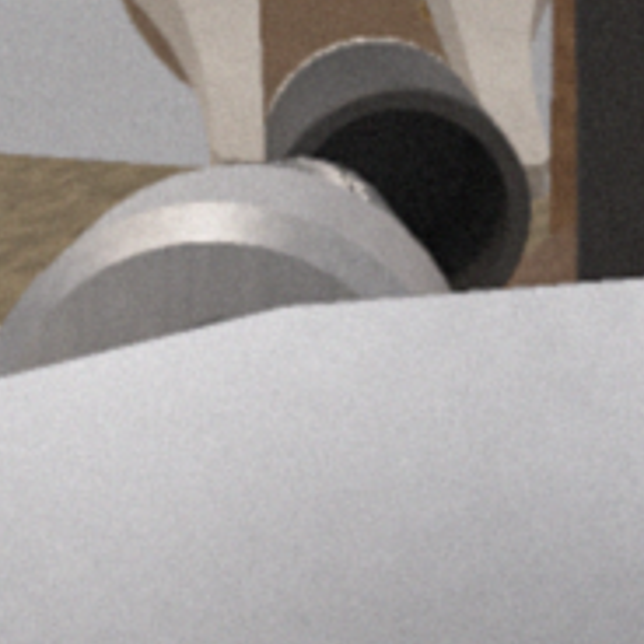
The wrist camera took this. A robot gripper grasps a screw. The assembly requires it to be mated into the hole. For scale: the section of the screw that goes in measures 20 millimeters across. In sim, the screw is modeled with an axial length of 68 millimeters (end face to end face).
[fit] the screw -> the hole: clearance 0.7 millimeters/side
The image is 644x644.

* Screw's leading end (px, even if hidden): [300, 259]
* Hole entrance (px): [400, 215]
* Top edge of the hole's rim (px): [404, 108]
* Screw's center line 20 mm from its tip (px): [282, 301]
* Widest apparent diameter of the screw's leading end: 193 px
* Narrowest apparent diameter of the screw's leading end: 187 px
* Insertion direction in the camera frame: [0.07, -0.22, 0.97]
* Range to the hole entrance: 19.7 cm
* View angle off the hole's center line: 13°
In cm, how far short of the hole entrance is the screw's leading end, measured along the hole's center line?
Unclear from nearly end-on: about 0.30 to 2.40 cm. A look from the side would help.
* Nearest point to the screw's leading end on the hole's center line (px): [410, 240]
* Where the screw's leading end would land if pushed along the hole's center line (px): [295, 233]
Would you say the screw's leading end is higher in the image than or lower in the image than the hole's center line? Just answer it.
Lower
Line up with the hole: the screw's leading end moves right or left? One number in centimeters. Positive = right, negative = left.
1.02
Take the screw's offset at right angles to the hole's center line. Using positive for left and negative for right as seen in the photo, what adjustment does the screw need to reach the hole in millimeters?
-10.2 mm
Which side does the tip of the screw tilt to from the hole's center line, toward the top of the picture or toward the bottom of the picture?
Down
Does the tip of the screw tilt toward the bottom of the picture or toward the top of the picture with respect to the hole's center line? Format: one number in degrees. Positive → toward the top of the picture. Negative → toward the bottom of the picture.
-3
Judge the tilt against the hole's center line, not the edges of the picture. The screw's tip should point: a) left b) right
a
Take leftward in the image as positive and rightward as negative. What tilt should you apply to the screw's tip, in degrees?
7°
